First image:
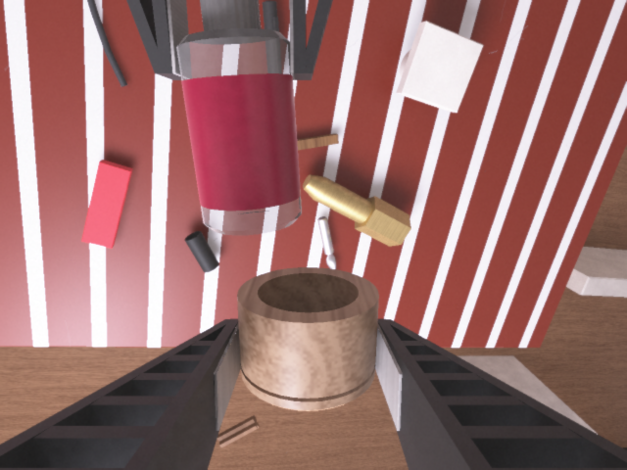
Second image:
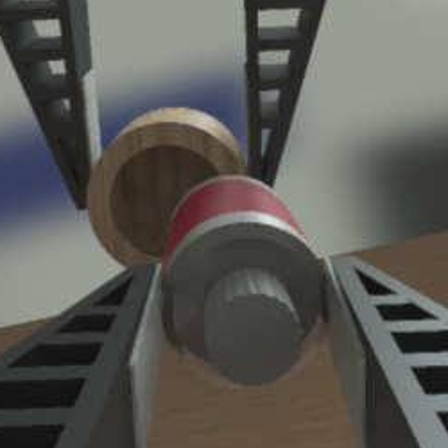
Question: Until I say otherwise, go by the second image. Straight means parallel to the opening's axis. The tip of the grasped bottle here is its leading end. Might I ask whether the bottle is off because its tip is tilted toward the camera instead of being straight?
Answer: No
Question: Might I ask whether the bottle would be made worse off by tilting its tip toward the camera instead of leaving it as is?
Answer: No
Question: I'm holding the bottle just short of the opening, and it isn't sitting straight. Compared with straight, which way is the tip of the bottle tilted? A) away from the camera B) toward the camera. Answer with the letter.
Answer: A
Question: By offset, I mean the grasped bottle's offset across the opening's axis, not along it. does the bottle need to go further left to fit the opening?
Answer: yes
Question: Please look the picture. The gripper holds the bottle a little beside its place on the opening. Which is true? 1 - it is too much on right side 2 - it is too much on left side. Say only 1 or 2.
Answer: 1
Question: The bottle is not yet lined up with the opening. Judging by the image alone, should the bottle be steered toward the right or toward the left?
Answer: Toward the left
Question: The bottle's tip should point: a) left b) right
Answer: b
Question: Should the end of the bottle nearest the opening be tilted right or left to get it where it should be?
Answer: right
